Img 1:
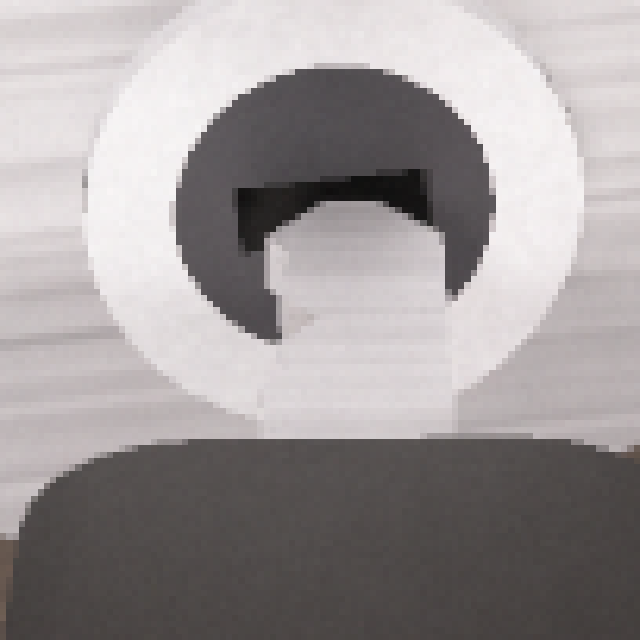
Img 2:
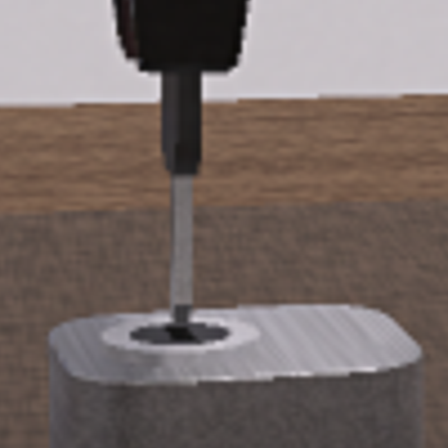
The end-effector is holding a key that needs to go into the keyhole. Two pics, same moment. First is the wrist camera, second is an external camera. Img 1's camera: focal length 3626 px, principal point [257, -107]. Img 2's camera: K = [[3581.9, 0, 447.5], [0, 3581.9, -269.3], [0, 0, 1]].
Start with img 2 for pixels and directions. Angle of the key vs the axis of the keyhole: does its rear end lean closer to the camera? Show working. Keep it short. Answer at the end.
If it were straight, the key would be seen about 77° from end-on
It's seen about 82° from end-on
Its rear end leans 82 - 77 = 5° farther from the camera, so its tip points closer to the camera
Answer: No

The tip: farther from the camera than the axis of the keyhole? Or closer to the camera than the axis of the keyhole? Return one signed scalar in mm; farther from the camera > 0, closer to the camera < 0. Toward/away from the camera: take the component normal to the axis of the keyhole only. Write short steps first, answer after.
Img 2: tip at [180, 323], keyhole at [180, 334]
Img 1: tip at [351, 226], keyhole at [334, 210]
Let g be the gap along the axis, d the offset away from img 2's camera, and s the offset to the right in img 2
s ≈ 0.1 mm
In img 2 it looks 1.4 mm out along the axis: 0.98 g + 0.22 d = 1.4
In img 1 it looks 0.6 mm across the axis (right is positive): -0.97 d + 0.22 s = 0.6
Solving: g = 1.6 mm, d = -0.6 mm
Answer: -0.6

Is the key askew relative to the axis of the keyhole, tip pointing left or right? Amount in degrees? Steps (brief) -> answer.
Tip at [180, 323]
30 mm back along its center line: [180, 94]
If it were straight, that would be at [179, 96]
The difference has a component of 1.8 px right
At about 7.66 px/mm, that's 1.8 / 7.66 = 0.2 mm
Its rear end leans asin(0.2 / 30) = 0° that way
Answer: 0 degrees
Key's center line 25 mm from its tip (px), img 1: [356, 557]
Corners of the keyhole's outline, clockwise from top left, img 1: [234, 189], [428, 167], [433, 231], [241, 253]
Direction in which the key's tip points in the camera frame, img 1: [0.02, -0.37, 0.93]
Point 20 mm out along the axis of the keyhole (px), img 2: [179, 183]
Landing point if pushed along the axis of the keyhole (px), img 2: [181, 335]
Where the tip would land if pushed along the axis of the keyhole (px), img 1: [348, 208]

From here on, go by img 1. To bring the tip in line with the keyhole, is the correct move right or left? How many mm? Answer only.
Left, 0.6 mm
